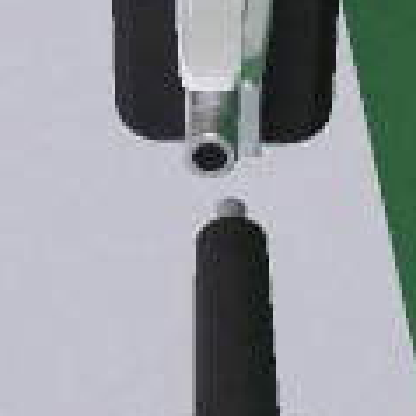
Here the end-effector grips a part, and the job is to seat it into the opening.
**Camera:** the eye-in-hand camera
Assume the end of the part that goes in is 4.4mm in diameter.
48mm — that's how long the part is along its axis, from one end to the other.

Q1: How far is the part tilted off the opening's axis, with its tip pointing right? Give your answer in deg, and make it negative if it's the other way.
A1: -2.7
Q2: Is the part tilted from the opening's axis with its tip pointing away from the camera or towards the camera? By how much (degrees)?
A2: Towards, 1.2°
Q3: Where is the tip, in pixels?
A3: (230, 209)
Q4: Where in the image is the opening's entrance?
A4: (209, 157)
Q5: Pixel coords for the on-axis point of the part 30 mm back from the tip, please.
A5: (235, 386)
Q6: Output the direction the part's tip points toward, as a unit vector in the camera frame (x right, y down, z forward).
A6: [-0.05, -0.44, 0.89]
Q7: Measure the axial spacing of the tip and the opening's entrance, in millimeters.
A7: 11.6 mm
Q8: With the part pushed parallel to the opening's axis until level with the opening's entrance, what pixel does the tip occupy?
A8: (232, 158)
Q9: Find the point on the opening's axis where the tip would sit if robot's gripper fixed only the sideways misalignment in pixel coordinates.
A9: (206, 209)
